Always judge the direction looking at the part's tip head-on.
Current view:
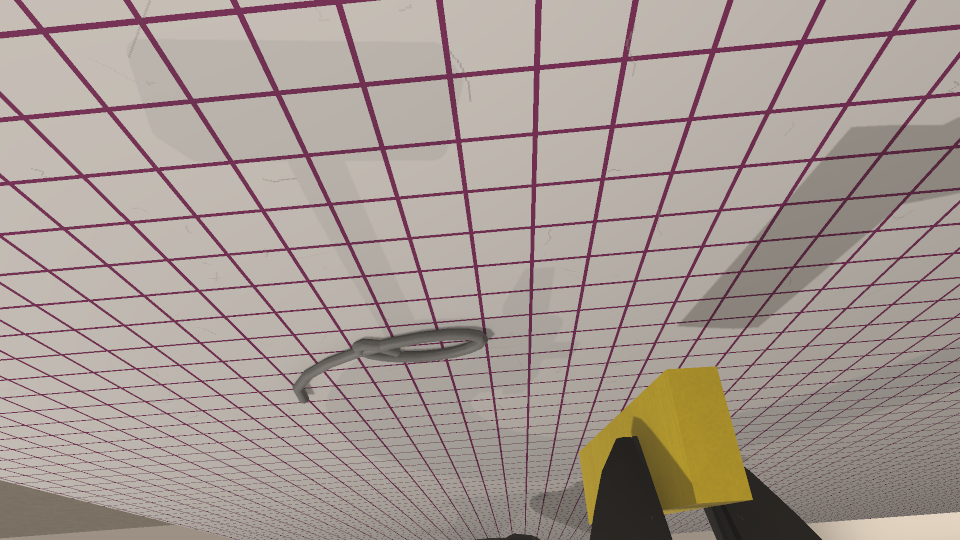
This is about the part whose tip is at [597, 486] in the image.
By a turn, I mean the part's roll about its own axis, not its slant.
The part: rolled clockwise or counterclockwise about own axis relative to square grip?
Clockwise

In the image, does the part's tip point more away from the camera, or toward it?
Away
